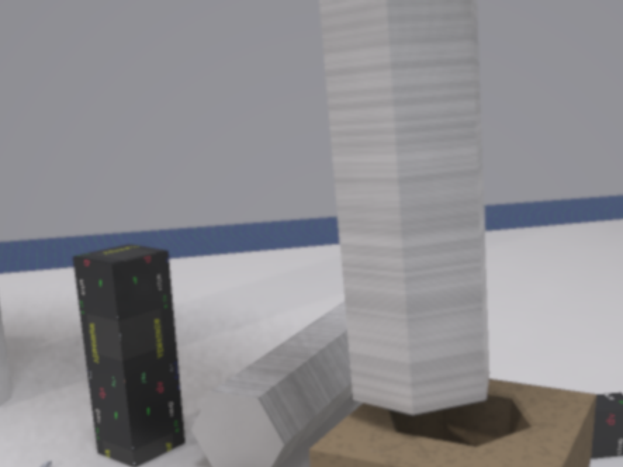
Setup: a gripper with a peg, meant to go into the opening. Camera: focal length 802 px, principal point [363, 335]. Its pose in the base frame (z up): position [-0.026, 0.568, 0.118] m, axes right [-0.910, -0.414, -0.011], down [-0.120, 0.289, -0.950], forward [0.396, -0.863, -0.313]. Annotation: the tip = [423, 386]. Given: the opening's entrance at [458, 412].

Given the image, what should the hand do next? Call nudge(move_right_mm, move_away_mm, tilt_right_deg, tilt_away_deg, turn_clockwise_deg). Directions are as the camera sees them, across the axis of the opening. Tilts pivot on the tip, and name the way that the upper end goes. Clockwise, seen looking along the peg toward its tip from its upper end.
nudge(9.7, -1.1, 4, -2, -17)
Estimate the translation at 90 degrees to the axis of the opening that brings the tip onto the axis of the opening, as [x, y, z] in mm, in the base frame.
[-9.5, -2.1, 0.0]
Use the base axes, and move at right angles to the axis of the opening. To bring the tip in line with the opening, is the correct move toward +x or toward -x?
-x
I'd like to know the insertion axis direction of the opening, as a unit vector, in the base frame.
[0.00, 0.00, -1.00]
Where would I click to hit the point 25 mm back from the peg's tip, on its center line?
[418, 298]
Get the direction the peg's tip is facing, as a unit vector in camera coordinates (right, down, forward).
[0.08, 0.96, 0.28]
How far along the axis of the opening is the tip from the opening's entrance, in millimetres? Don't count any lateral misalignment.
7.0 mm
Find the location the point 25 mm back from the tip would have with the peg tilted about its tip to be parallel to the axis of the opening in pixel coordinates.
[424, 298]
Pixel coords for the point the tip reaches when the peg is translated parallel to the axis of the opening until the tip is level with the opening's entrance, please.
[422, 409]
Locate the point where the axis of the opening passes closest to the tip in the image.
[458, 388]
